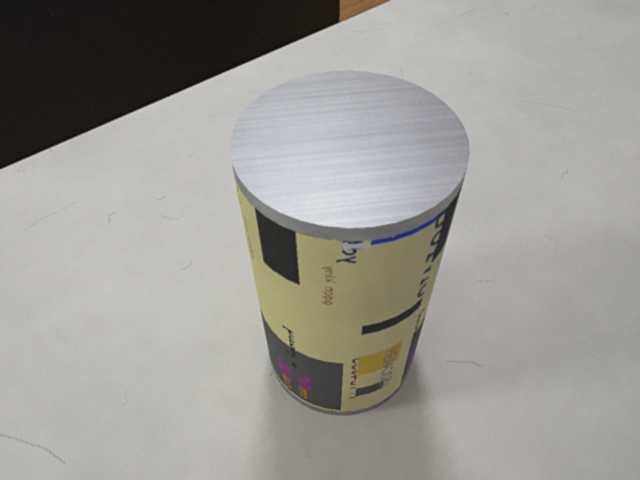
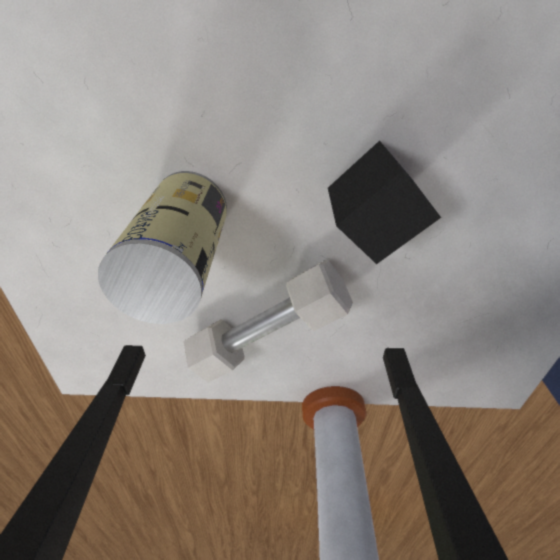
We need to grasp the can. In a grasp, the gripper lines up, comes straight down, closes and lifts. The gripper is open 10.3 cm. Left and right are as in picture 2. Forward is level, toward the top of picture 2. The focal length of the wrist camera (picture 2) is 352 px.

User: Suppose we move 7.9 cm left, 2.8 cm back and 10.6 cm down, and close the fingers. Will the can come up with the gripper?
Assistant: Yes

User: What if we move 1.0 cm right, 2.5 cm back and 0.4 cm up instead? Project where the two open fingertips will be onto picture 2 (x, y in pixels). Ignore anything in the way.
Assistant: (175, 393) and (396, 395)

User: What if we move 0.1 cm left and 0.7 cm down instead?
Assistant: (148, 337) and (378, 339)

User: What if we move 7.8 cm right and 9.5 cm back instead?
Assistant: (312, 460) and (488, 463)

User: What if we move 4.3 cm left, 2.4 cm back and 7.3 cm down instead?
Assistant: (123, 287) and (283, 288)

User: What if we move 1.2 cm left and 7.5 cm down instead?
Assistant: (164, 255) and (335, 256)

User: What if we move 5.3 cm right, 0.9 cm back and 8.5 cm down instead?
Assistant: (273, 260) and (436, 261)

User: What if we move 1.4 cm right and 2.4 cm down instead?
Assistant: (189, 312) and (401, 314)
